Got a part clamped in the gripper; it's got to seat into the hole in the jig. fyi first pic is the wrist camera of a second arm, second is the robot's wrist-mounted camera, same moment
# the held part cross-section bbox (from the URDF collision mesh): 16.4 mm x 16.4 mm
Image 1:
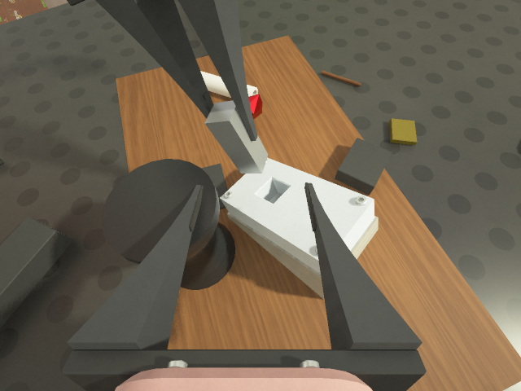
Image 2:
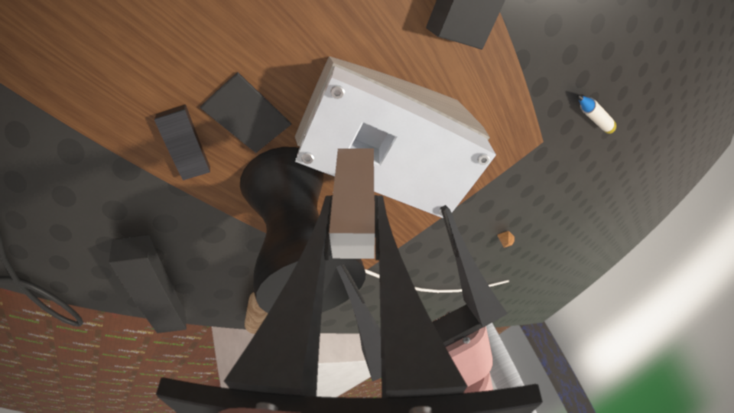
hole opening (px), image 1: (272, 189)
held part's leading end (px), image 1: (254, 164)
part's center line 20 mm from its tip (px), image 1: (242, 144)
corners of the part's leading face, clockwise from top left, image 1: (247, 155), (268, 154), (262, 173), (241, 173)
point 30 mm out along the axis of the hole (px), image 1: (259, 159)
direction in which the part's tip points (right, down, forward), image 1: [0.35, 0.53, 0.77]
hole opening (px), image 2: (371, 144)
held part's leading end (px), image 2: (356, 162)
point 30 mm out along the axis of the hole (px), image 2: (372, 176)
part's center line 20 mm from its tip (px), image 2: (354, 192)
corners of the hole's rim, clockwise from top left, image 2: (363, 123), (395, 137), (379, 164), (348, 151)
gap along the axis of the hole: 22.9 mm
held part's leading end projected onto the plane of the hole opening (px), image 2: (357, 139)
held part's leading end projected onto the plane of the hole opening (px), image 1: (264, 186)
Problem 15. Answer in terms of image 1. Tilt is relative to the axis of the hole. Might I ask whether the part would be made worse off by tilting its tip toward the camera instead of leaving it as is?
No
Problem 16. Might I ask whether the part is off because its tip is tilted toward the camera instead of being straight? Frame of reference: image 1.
No
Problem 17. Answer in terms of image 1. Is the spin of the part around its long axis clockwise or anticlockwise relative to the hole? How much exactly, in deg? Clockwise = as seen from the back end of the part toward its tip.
25° anticlockwise
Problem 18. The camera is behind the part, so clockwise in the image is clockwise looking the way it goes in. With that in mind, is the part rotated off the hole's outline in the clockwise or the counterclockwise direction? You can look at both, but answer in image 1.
It's rotated off in the counterclockwise direction.
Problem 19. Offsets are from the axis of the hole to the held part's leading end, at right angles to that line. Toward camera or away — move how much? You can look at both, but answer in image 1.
7.1 mm toward the camera.
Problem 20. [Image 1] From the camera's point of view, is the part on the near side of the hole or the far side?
The far side.
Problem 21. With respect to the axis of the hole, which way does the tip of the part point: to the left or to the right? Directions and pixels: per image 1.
right
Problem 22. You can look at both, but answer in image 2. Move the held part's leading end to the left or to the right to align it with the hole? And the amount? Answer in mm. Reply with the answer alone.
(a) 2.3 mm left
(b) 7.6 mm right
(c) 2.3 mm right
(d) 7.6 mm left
b
